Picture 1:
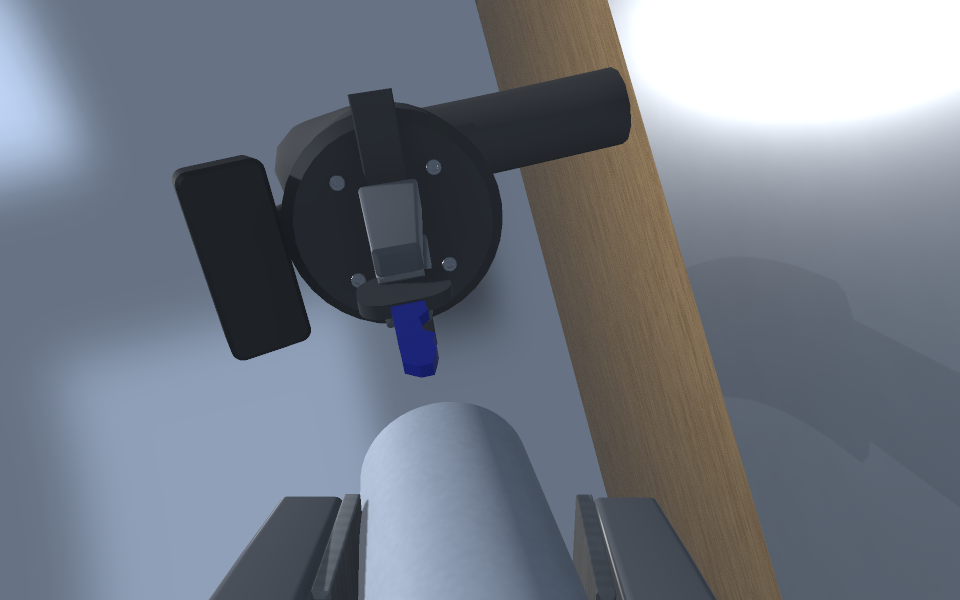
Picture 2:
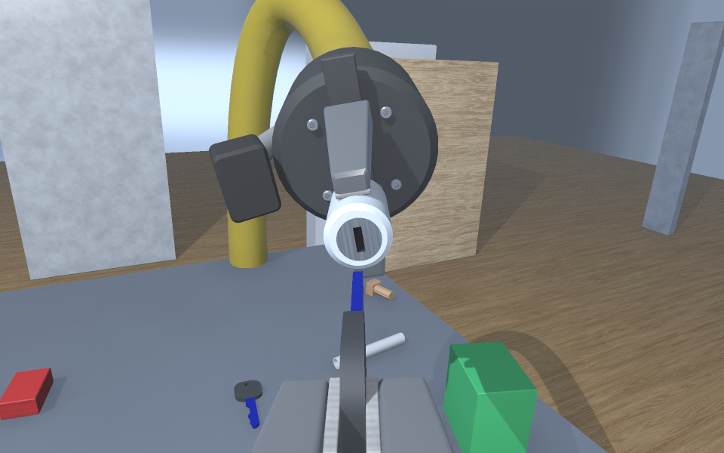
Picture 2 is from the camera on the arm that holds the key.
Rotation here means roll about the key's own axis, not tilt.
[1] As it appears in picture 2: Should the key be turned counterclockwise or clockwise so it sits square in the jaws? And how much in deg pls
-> 0°
